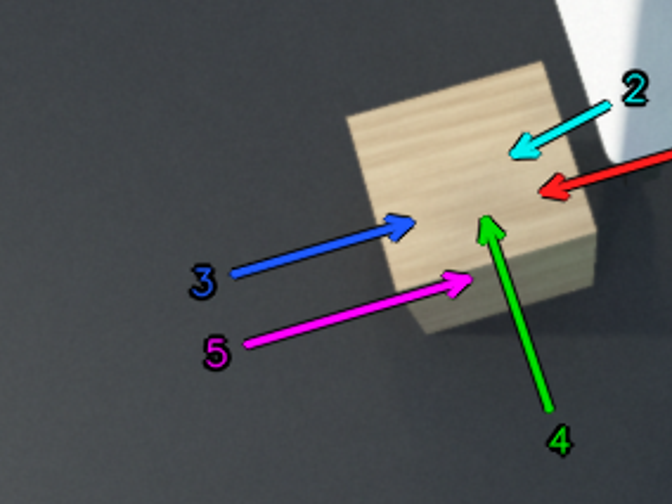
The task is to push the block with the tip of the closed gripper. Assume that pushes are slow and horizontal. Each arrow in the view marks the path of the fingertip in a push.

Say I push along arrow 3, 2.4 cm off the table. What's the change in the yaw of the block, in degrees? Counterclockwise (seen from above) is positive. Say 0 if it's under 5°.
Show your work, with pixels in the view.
The push goes from [234, 274] to [409, 222].
In the view, it goes mostly right.
The center of mass is at [479, 208]. Projected to the push's height, it's at [477, 200].
The push's line passes through the center of mass.
Pushing right, through the center of mass, slides it with almost no turn.
Answer: 0
